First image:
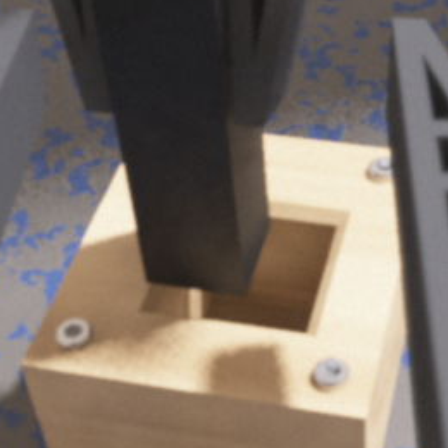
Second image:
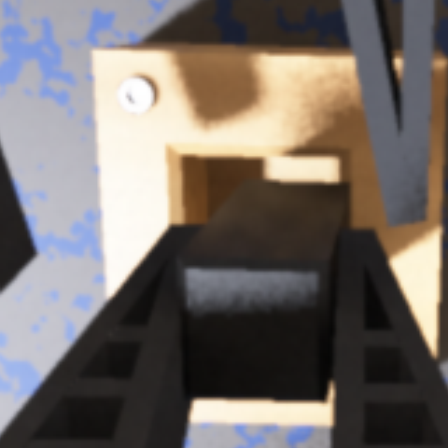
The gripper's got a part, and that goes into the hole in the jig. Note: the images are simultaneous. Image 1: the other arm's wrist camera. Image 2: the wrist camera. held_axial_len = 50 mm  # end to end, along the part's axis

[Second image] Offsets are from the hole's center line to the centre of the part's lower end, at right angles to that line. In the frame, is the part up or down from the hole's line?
It's up from the line in the frame.

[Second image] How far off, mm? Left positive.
-5.5 mm

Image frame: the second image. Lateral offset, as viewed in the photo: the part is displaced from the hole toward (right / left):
Right
